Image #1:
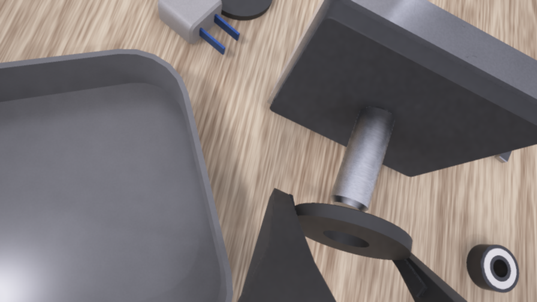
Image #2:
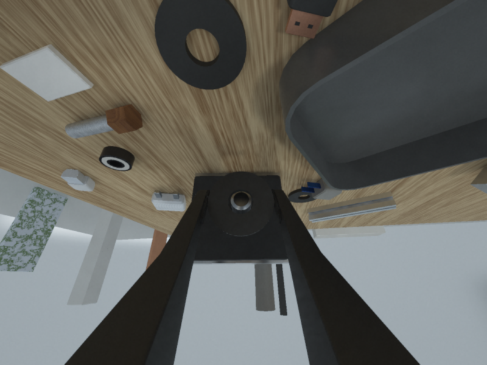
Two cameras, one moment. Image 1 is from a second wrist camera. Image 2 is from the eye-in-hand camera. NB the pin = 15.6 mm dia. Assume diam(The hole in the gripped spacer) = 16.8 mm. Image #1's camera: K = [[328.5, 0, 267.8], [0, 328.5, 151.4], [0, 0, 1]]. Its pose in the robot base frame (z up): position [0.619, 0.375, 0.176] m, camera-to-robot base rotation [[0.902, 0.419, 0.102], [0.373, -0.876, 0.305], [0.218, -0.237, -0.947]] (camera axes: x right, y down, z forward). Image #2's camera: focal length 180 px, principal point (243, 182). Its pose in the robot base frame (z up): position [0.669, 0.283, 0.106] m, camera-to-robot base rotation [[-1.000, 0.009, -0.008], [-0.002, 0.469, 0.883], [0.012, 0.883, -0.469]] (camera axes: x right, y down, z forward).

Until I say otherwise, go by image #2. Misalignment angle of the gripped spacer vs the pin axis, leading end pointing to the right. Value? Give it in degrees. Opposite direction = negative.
2
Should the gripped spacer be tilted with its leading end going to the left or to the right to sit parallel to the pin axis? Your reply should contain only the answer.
Left
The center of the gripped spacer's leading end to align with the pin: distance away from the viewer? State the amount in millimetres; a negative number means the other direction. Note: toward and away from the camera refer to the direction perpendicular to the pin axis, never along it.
6.4
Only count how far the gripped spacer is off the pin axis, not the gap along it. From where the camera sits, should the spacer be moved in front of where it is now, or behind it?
behind
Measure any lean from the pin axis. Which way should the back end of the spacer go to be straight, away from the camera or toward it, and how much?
Away from the camera, 6 degrees.
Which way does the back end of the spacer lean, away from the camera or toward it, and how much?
Toward the camera, 6 degrees.
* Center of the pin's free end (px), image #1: (347, 208)
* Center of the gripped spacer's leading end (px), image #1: (348, 226)
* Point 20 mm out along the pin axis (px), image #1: (331, 257)
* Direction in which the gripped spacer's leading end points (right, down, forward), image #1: [0.31, -0.86, 0.40]
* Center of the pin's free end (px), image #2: (241, 199)
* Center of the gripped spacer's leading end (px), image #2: (241, 203)
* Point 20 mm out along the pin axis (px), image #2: (240, 187)
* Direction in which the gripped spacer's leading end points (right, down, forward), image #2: [0.03, 0.37, 0.93]
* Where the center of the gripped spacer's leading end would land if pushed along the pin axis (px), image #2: (241, 207)
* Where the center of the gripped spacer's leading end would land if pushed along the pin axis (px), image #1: (354, 206)
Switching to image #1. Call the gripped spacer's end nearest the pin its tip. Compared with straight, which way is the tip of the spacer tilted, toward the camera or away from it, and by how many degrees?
Away from the camera, 5°
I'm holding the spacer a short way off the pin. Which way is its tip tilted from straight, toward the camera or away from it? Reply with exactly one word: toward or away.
away
